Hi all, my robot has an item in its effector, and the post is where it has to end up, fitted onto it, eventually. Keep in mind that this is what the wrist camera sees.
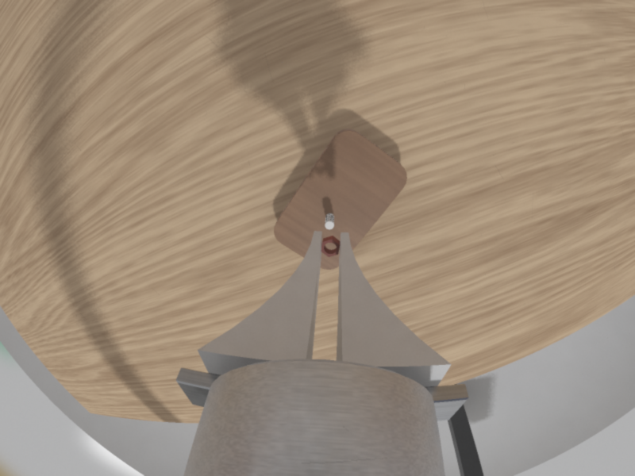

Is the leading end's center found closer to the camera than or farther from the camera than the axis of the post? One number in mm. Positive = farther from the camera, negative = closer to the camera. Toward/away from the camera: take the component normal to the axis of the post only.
-0.3
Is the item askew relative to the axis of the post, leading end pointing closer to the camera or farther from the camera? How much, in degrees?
Can't tell exactly from this view: probably between 27° closer and 5° farther. I'd look again from closer, or from another side.
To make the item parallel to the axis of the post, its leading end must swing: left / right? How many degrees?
Unclear from this view: somewhere between 24° left and 6° right. I'd look again from closer, or from another side.
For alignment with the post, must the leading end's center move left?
Yes
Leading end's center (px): (331, 244)
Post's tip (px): (329, 225)
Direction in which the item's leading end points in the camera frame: [0.13, -0.42, 0.90]
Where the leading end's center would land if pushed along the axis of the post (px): (332, 225)
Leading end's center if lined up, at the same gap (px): (328, 244)
